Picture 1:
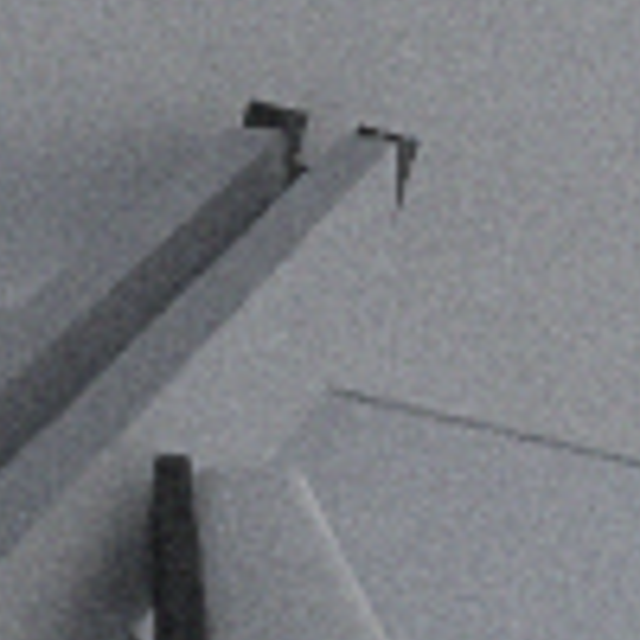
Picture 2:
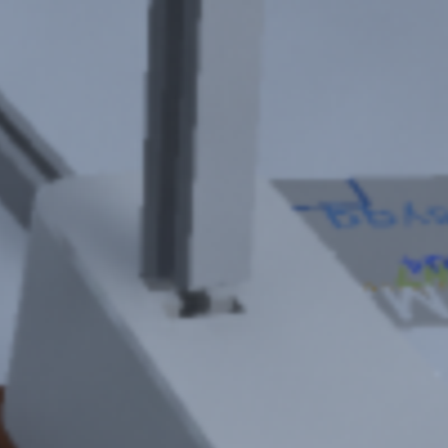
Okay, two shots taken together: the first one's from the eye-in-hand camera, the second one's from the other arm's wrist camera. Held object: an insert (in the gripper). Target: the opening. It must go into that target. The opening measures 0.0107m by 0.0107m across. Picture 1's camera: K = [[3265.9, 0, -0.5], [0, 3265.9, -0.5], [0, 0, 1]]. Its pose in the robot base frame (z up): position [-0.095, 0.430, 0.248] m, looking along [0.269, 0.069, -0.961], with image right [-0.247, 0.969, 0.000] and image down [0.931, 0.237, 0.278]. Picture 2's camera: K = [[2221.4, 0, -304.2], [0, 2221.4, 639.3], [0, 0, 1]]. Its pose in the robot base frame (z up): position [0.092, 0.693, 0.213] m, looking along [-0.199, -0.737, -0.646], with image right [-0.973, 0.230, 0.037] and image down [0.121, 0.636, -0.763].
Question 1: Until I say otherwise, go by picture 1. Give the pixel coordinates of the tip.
(313, 213)
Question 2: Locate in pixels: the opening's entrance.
(310, 200)
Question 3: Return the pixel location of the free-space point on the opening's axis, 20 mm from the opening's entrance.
(343, 324)
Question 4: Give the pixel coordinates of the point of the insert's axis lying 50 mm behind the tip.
(57, 479)
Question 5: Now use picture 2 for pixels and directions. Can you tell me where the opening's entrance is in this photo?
(192, 294)
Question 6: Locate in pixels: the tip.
(194, 280)
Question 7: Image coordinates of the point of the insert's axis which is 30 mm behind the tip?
(204, 44)
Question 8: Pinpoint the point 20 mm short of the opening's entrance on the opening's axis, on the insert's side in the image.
(221, 156)
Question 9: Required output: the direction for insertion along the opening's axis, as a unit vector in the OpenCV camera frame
[-0.04, 0.76, 0.65]
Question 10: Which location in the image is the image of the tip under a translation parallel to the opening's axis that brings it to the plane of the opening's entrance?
(191, 294)
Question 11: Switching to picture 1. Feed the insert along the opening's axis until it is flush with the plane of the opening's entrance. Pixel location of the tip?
(310, 201)
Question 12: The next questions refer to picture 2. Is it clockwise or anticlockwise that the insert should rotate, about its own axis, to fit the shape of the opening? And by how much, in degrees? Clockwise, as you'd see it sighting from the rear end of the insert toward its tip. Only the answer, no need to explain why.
clockwise, 14°
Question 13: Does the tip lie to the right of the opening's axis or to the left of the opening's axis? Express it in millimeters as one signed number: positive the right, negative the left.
0
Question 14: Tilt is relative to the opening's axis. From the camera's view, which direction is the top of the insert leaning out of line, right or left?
Left
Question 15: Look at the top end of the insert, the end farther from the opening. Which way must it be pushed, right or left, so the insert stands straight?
Right
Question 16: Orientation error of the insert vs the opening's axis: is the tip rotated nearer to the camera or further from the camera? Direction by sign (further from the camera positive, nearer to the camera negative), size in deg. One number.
-17
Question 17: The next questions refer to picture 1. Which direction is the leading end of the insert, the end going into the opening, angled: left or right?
right
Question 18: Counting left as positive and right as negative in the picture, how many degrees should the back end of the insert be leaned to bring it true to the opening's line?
-17°
